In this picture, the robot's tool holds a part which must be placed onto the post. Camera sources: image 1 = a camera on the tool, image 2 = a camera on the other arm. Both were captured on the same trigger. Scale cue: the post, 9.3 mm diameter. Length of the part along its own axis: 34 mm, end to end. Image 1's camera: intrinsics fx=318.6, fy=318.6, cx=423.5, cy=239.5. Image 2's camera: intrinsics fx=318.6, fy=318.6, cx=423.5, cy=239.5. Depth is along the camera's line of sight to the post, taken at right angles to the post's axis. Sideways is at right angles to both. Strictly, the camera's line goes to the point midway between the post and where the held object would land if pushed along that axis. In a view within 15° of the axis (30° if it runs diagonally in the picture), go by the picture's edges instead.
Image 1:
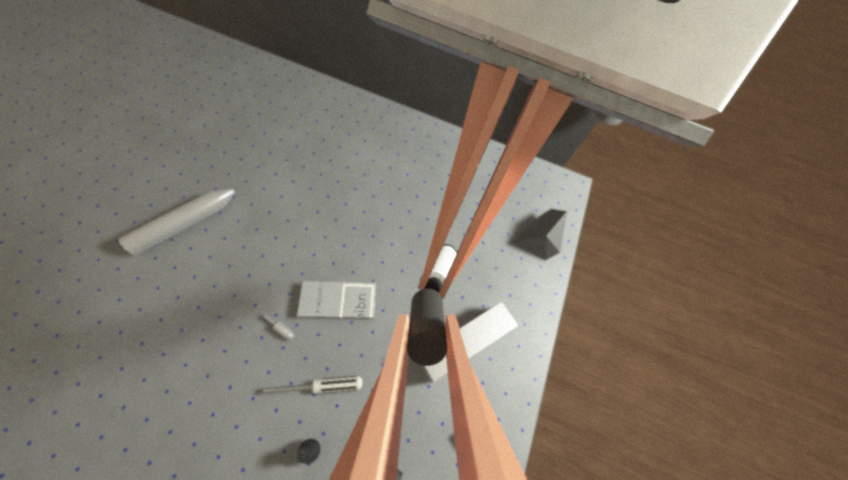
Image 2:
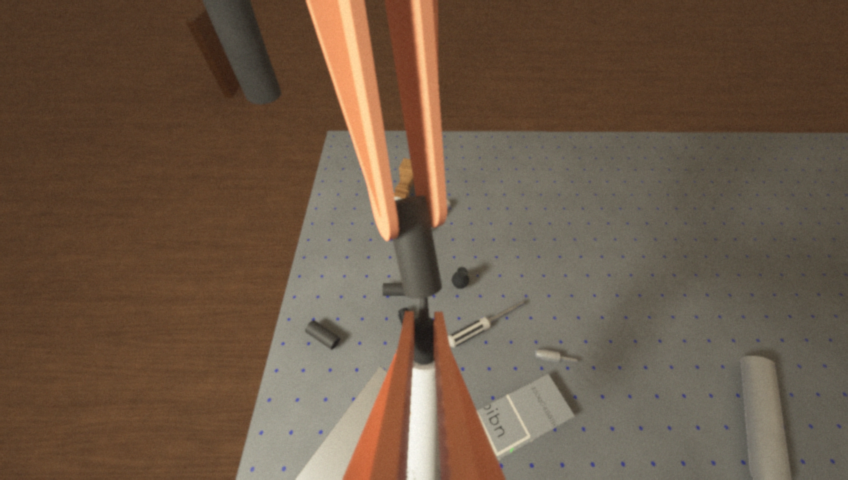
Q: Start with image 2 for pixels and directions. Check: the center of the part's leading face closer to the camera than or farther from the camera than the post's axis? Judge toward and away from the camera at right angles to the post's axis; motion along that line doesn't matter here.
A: closer
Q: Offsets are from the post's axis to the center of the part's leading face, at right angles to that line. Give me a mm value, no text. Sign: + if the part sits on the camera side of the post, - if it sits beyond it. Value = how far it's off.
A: 1.9
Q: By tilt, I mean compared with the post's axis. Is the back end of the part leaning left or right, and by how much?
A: Left, 11°
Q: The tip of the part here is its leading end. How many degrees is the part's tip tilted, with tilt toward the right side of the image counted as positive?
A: 11°
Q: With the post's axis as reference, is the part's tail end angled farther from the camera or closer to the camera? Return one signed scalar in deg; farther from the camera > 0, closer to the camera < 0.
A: 3
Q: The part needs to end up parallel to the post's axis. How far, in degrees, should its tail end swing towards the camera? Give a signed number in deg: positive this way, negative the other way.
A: 3
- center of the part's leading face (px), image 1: (426, 302)
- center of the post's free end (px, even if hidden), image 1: (426, 303)
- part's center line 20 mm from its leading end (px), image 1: (427, 327)
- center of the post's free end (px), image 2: (424, 296)
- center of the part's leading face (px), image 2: (423, 290)
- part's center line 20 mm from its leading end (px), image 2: (412, 238)
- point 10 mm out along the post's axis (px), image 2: (424, 272)
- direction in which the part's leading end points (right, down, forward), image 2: [0.18, 0.95, 0.25]
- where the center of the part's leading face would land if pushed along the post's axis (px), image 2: (423, 299)
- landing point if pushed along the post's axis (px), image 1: (428, 299)
